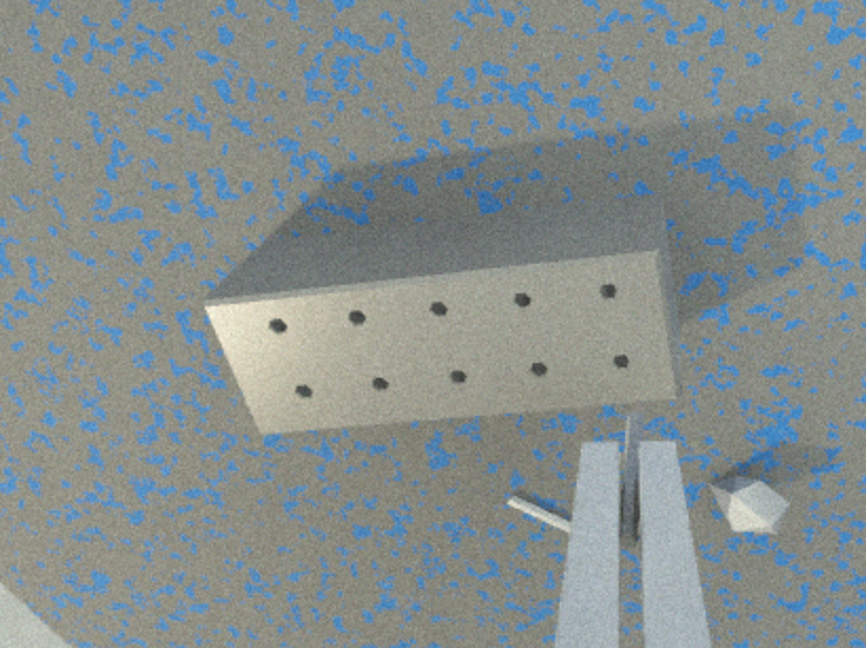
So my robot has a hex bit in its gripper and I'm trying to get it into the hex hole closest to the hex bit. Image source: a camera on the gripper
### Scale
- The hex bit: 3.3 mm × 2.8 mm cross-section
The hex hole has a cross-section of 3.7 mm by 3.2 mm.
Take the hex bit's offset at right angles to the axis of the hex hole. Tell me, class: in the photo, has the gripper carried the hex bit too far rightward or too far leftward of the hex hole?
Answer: It has carried it too far rightward.

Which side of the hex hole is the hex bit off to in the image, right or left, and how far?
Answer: Right, 4 mm

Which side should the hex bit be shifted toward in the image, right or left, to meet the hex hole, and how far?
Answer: Left, 4 mm

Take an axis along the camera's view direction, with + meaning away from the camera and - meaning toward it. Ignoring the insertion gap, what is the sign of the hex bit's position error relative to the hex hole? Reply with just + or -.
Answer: -

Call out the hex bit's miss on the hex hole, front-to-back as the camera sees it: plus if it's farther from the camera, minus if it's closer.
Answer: -2 mm

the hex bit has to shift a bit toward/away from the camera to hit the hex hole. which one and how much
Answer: away, 2 mm
